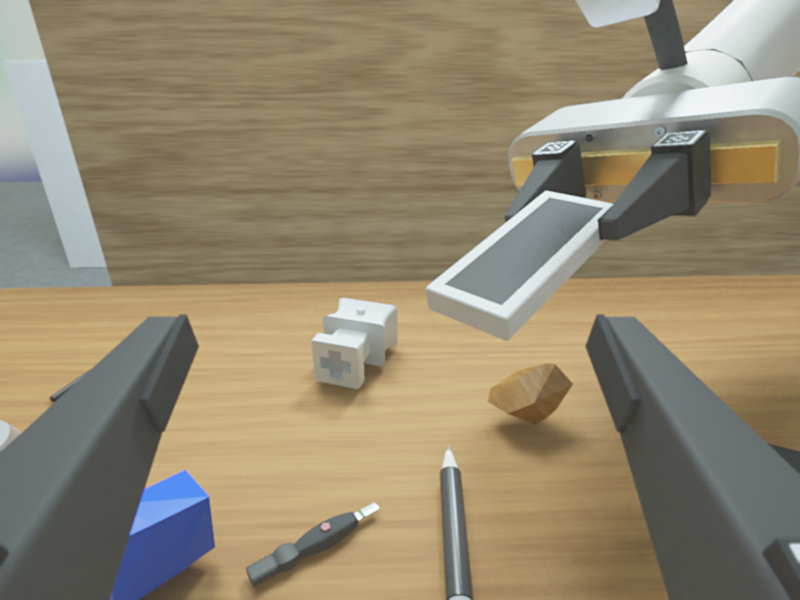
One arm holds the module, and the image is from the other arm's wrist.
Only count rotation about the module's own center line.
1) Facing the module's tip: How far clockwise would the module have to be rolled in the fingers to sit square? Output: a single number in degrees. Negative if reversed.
-11
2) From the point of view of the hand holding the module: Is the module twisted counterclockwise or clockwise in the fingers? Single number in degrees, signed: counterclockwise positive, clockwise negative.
11
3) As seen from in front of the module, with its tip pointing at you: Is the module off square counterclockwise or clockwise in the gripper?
clockwise
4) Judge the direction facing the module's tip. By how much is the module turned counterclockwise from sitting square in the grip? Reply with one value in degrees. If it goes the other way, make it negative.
-11
